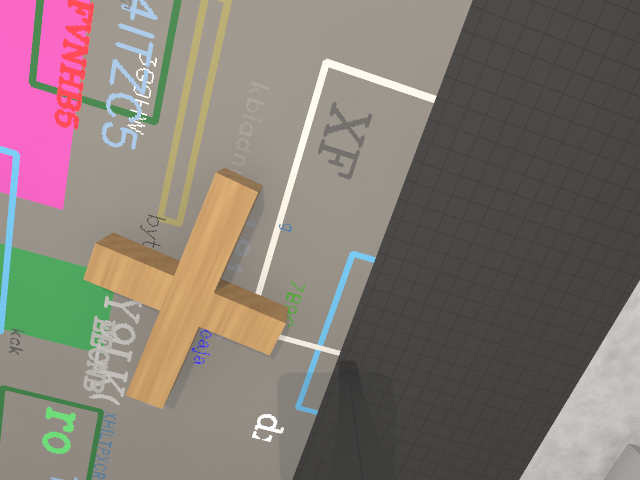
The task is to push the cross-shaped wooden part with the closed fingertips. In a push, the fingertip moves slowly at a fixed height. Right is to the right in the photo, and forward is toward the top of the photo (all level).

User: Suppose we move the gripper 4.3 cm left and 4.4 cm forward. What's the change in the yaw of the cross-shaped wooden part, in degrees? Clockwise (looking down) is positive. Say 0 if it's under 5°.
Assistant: -22

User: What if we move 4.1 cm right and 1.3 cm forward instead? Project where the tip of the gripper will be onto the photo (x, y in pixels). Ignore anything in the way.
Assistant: (439, 338)
